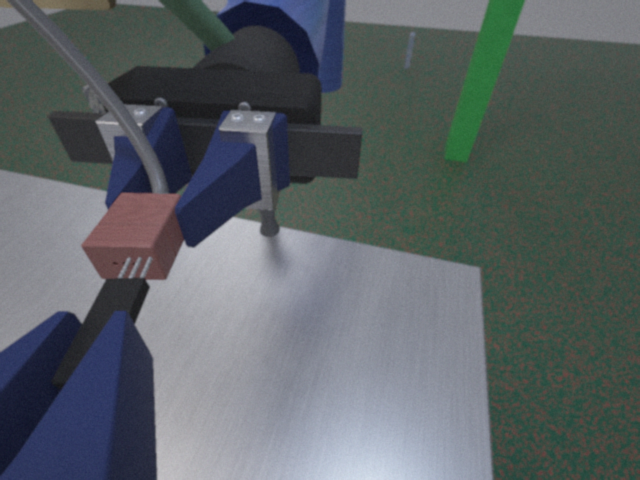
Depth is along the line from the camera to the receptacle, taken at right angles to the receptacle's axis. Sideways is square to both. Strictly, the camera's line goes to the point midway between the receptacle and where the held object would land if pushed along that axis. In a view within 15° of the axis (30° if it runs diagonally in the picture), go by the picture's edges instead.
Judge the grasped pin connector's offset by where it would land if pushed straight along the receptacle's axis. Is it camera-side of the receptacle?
Yes.
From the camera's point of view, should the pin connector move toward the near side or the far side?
Toward the far side.
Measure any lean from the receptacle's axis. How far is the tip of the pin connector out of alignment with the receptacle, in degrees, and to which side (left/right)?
3 degrees, left
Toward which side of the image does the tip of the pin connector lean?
Left
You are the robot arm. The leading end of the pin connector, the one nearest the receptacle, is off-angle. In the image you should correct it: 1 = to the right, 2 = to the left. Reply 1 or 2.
1
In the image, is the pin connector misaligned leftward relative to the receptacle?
No
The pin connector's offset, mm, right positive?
2 mm
